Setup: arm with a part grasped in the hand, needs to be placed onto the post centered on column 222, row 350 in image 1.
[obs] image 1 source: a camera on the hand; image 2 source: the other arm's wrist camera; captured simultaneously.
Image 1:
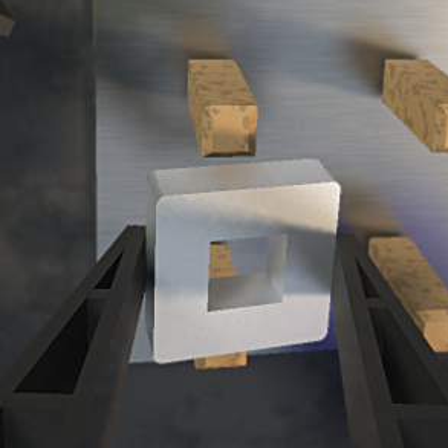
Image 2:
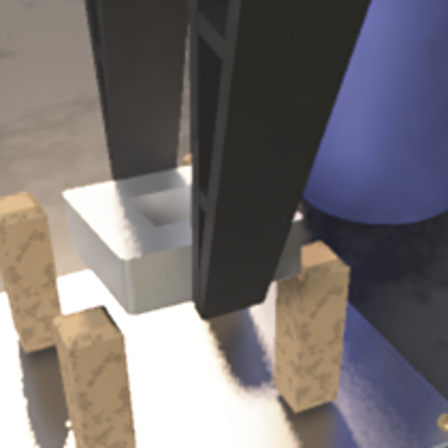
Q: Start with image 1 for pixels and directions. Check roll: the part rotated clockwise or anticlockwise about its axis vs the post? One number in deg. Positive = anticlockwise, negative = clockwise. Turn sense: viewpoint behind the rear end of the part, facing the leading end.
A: 0.0

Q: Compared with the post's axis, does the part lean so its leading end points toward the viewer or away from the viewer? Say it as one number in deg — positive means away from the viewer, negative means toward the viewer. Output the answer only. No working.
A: -3.8

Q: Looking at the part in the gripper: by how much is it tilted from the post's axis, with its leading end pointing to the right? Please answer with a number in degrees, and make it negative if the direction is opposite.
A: -6.3

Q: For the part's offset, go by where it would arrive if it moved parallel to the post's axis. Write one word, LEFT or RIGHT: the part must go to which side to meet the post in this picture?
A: LEFT

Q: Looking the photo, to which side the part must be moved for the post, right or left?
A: Left

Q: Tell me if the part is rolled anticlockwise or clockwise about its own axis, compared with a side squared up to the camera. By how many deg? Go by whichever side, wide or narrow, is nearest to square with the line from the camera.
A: Clockwise, 25.7°

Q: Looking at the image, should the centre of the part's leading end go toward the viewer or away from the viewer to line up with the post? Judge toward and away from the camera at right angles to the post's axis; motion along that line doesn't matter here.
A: Away

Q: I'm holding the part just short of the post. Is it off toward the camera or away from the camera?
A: It's off toward the camera.

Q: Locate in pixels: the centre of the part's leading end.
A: x=232, y=243

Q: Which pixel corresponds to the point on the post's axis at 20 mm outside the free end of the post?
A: x=234, y=408

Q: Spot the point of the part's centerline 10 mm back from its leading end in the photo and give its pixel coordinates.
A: x=245, y=268

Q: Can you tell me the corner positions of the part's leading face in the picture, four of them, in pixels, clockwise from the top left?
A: x=146, y=170, x=320, y=157, x=307, y=307, x=144, y=329

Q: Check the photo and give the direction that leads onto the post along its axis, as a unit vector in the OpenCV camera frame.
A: [-0.18, -0.27, 0.95]

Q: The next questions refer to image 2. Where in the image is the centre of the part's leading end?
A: x=181, y=259

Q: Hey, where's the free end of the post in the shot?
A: x=313, y=254

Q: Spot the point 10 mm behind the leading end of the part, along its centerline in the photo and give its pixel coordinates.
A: x=178, y=212

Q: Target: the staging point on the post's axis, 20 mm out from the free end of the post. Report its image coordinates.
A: x=318, y=169

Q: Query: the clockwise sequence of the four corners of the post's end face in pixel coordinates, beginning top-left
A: x=289, y=250, x=319, y=241, x=337, y=258, x=306, y=267

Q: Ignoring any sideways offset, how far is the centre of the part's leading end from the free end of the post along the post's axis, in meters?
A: 0.008 m

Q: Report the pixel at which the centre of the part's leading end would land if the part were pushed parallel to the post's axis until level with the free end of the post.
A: x=183, y=291

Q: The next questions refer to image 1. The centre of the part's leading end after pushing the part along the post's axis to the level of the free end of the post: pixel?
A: x=227, y=226

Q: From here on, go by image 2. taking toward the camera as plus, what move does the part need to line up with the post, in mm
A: -14 mm

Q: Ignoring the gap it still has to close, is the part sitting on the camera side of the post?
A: Yes

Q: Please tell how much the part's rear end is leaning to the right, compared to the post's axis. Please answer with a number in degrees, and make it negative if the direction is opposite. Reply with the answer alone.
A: -1.2
